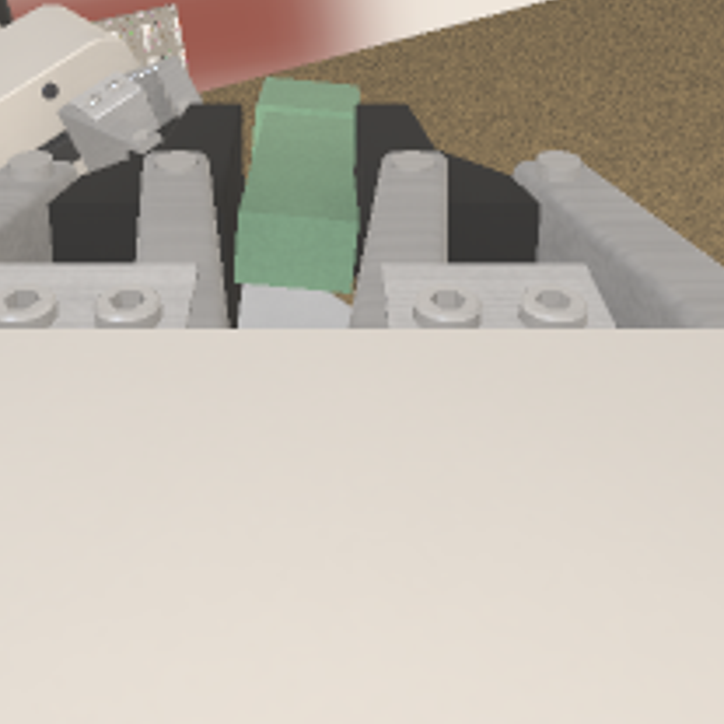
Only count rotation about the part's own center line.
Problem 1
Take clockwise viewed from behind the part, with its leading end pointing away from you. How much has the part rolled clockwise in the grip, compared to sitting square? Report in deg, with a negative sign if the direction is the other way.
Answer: 5
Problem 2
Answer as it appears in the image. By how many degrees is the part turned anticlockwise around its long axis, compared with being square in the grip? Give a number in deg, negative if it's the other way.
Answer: -5
